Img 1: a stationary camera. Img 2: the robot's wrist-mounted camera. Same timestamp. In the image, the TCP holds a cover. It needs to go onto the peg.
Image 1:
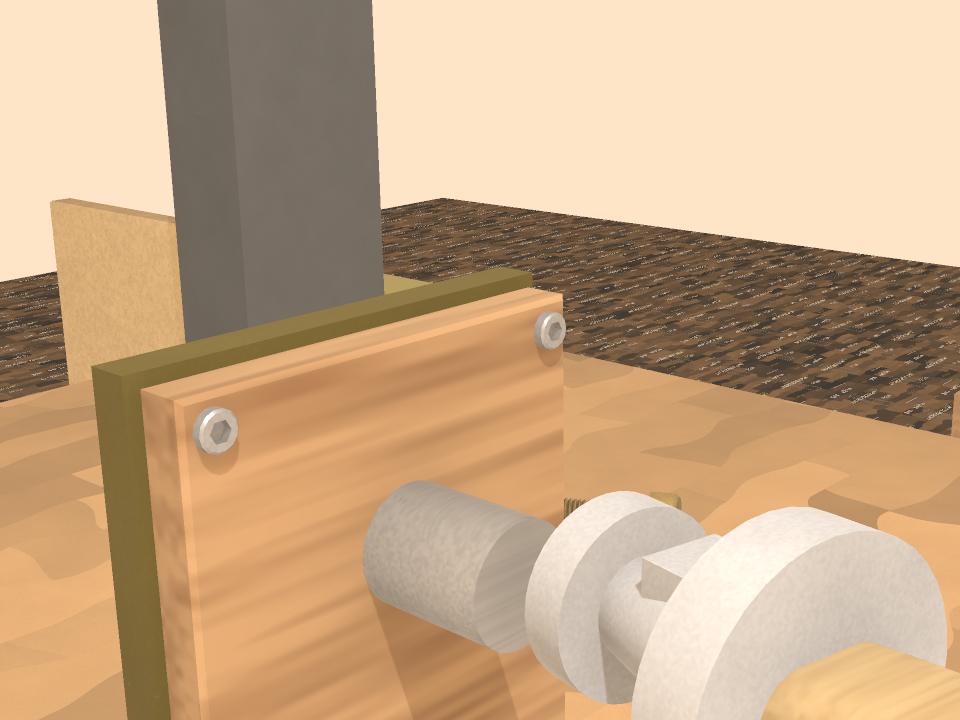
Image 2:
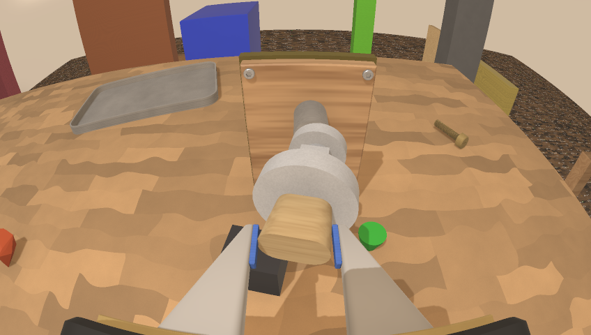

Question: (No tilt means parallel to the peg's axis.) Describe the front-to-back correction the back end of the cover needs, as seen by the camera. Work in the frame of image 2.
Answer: Leaning away from the camera
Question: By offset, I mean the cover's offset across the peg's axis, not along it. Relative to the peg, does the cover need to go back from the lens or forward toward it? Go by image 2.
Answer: Back from the lens, 3 mm.
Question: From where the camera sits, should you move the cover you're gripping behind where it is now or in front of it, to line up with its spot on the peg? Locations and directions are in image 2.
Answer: Behind
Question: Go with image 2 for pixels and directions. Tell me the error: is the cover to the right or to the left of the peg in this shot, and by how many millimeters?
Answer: To the right, 3 millimeters
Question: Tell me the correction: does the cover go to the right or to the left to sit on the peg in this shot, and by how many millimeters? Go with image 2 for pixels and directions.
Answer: To the left, 3 millimeters
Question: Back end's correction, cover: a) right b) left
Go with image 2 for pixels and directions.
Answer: a
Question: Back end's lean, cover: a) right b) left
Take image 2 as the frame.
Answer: b
